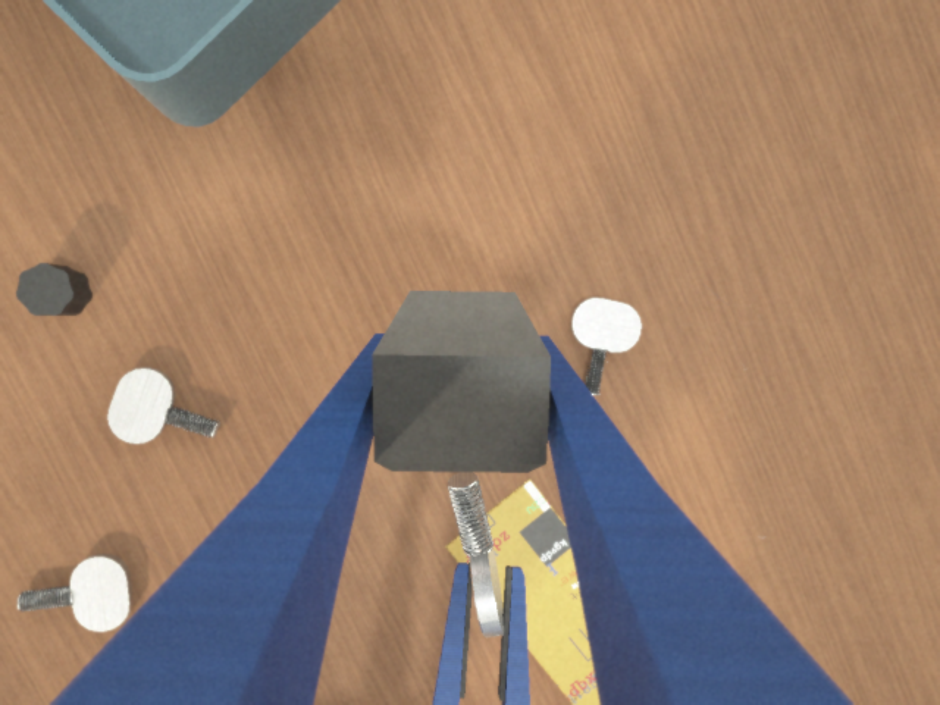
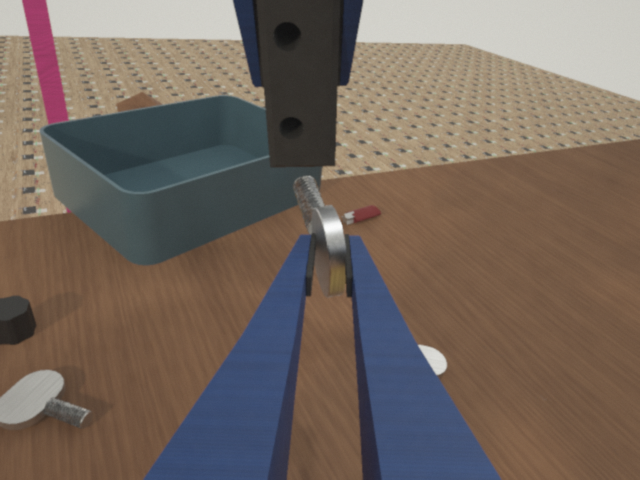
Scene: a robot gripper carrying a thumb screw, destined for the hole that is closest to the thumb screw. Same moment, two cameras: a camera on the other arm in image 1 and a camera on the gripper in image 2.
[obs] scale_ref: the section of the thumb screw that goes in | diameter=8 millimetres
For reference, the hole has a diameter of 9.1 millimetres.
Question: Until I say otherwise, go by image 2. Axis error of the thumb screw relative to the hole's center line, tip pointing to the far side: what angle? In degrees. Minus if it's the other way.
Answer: -7
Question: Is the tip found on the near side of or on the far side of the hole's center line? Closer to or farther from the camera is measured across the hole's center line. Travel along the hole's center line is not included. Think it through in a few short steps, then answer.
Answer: Image 2: tip at [304, 184], hole at [291, 128]
Image 1: tip at [462, 479], hole at [444, 385]
Let g be the gap along the axis, d the offset away from image 2's camera, and s the offset to the right in image 2
s ≈ 4.5 mm
In image 2 it looks 18.0 mm out along the axis: 0.49 g + 0.87 d - 0.02 s = 18.0
In image 1 it looks 22.9 mm out along the axis: 0.96 g - 0.26 d = 22.9
Solving: g = 25.6 mm, d = 6.4 mm
Answer: Far side
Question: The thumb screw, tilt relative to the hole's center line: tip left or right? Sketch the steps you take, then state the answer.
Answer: Tip at [304, 184]
30 mm back along its center line: [327, 252]
If it were straight, that would be at [305, 245]
The difference has a component of 22.6 px right
At about 3.44 px/mm, that's 22.6 / 3.44 = 6.6 mm
Its tail end leans asin(6.6 / 30) = 13° that way, so its tip points left
Answer: Left
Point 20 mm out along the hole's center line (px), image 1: [444, 468]
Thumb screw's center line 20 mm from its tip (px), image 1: [478, 547]
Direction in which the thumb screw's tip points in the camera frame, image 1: [-0.20, -0.92, -0.34]
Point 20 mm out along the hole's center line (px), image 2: [290, 158]
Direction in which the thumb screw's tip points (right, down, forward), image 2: [-0.25, -0.74, 0.62]
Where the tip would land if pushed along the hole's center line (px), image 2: [303, 144]
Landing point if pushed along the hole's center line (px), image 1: [463, 377]
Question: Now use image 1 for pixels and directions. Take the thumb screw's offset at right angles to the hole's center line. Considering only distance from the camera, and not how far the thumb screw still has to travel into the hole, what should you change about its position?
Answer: Move it closer to the camera
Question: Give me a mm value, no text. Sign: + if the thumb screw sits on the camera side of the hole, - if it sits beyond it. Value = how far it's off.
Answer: -6.6
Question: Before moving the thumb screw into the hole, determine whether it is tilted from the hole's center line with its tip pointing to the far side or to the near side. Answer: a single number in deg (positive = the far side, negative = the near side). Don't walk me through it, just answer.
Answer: -7
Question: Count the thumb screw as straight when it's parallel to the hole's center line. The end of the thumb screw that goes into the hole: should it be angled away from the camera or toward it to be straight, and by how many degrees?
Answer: Away from the camera, 7°
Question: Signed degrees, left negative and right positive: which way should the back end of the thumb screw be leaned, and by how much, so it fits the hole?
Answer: -13°
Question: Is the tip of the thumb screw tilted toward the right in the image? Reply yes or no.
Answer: no
